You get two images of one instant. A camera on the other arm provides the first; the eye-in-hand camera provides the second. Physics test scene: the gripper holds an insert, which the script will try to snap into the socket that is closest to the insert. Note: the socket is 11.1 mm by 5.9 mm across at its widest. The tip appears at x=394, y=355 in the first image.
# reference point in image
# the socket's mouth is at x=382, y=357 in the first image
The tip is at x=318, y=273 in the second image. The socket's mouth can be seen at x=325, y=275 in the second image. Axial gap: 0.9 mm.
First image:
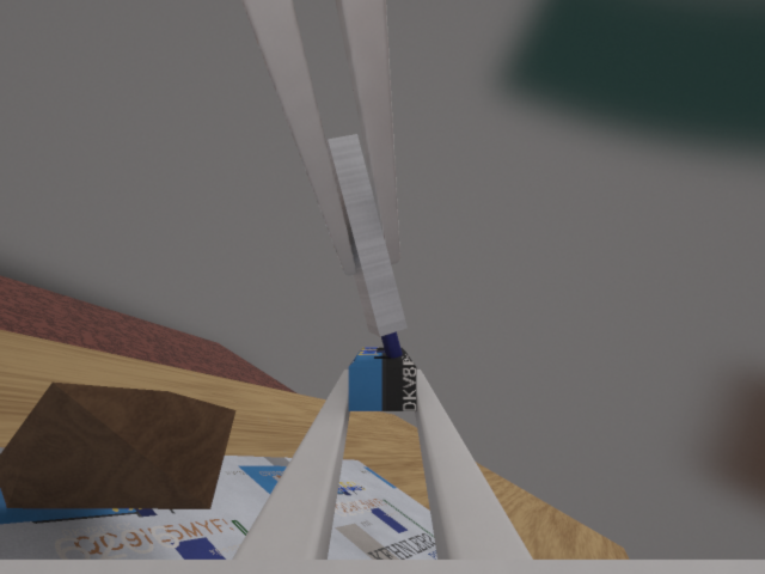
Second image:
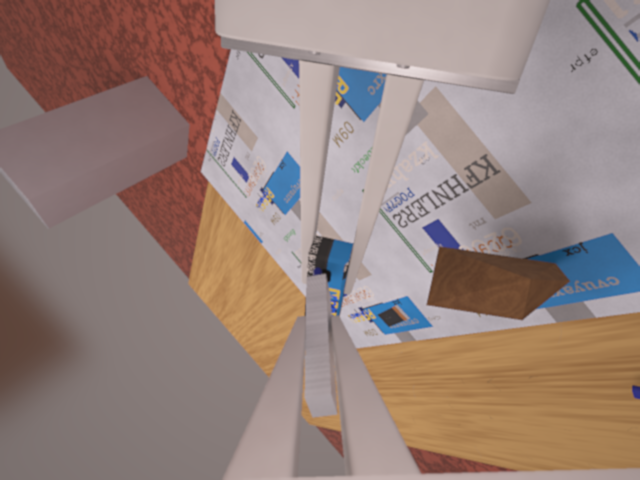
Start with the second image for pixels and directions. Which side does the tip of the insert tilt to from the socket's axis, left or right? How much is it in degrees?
13.4° left
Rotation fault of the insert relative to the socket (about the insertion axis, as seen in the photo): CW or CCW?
CCW
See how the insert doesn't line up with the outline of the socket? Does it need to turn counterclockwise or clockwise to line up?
clockwise
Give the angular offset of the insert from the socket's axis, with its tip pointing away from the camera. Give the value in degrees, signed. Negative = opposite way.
+10.4
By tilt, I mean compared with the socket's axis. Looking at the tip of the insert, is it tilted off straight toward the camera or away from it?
Away
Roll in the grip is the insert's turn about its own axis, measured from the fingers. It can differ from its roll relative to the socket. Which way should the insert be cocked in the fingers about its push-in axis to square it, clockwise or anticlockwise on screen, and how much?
clockwise, 10.2°
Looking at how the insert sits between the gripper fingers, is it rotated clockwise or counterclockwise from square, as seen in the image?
Counterclockwise
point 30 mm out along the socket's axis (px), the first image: x=382, y=273
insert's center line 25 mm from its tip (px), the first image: x=376, y=287
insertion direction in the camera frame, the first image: [0.00, 1.00, -0.07]
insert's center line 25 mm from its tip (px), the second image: x=319, y=307
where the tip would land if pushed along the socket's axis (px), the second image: x=318, y=272
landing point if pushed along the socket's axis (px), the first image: x=394, y=357
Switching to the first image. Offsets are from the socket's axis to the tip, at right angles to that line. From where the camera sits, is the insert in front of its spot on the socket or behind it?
in front
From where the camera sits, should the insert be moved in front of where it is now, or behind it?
behind
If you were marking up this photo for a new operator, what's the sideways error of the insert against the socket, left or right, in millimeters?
Right, 4.1 mm
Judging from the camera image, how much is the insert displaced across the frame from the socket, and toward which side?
4.1 mm toward the right
